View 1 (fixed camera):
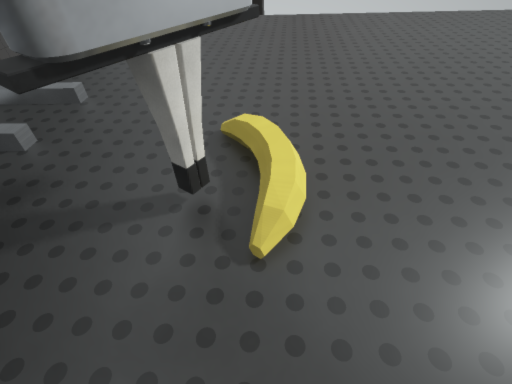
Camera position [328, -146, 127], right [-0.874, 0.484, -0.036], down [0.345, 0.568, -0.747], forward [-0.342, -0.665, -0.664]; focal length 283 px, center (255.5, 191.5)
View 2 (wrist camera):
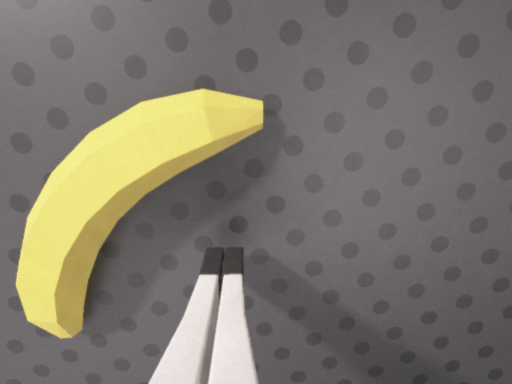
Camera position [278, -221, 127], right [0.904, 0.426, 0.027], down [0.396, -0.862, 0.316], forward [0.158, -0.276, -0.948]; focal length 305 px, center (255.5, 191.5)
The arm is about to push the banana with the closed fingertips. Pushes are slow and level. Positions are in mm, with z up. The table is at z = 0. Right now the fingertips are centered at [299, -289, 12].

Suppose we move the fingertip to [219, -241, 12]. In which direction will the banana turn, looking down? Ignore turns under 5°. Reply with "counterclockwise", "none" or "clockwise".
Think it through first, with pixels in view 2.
The push goes from [225, 260] to [67, 66].
In view 2, it goes mostly up.
The center of mass is at [102, 207].
The push's line passes right of the center of mass.
Pushing up, right of the center of mass, turns it counterclockwise.
Answer: counterclockwise
